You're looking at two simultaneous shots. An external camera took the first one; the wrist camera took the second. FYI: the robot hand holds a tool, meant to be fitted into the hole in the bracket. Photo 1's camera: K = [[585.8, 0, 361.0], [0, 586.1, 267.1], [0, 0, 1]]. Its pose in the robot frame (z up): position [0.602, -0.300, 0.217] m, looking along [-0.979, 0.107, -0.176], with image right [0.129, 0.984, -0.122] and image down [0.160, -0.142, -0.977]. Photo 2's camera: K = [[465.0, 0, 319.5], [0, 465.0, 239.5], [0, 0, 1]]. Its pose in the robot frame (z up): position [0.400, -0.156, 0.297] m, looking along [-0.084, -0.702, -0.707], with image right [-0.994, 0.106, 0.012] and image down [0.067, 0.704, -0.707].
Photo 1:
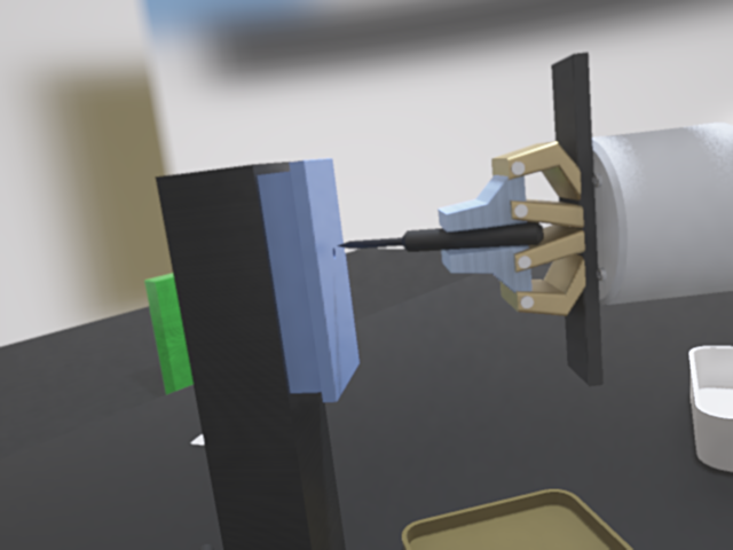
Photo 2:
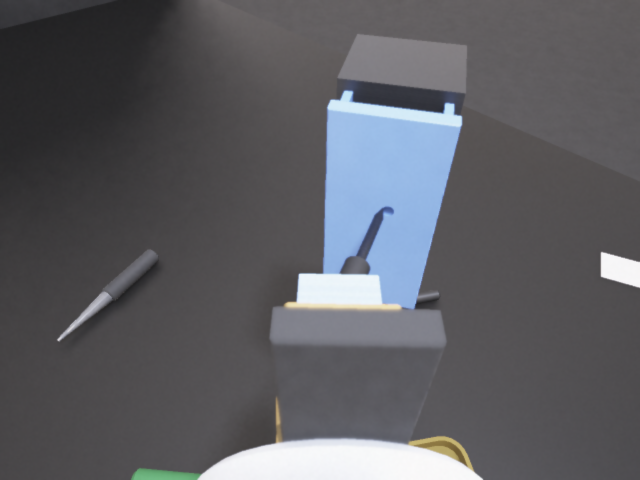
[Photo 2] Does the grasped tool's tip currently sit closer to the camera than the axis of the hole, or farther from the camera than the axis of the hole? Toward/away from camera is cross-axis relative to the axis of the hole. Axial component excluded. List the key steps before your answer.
Photo 2: tip at (382, 208), hole at (387, 211)
Photo 1: tip at (337, 245), hole at (334, 253)
Let g be the gap along the axis, d the offset away from photo 2's camera, and s the offset to the right in photo 2
s ≈ -2.1 mm
In photo 2 it looks -0.8 mm out along the axis: 0.65 g + 0.76 d + 0.01 s = -0.8
In photo 1 it looks 1.7 mm out along the axis: 0.96 g + 0.03 d + 0.27 s = 1.7
Solving: g = 2.5 mm, d = -3.1 mm
So: Closer

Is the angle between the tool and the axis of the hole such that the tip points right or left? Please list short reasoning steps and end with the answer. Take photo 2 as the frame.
Tip at (382, 208)
30 mm back along its center line: (357, 264)
If it were straight, that would be at (370, 267)
The difference has a component of 12.6 px left
At about 3.1 px/mm, that's 12.6 / 3.1 = 4.1 mm
Its back end leans asin(4.1 / 30) = 8° that way, so its tip points right
So: Right

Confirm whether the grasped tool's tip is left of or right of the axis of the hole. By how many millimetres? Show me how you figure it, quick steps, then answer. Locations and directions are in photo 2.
Tip at (382, 208), hole at (387, 211)
Gap along the axis ≈ 2.4 mm
Pushed straight in, it lands at (383, 203)
Its miss has a component of 5.6 px left
Scale that way ≈ 2.7 px/mm
Offset = 5.6 / 2.7 = 2.1 mm
So: 2.1 mm left
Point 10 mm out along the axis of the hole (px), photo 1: (357, 251)
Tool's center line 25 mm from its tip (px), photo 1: (395, 242)
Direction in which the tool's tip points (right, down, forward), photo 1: [-0.94, 0.05, 0.35]
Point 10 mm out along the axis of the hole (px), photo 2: (384, 229)
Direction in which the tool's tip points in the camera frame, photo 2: [0.36, -0.66, 0.66]
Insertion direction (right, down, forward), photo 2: [0.23, -0.69, 0.69]
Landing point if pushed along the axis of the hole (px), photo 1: (332, 246)
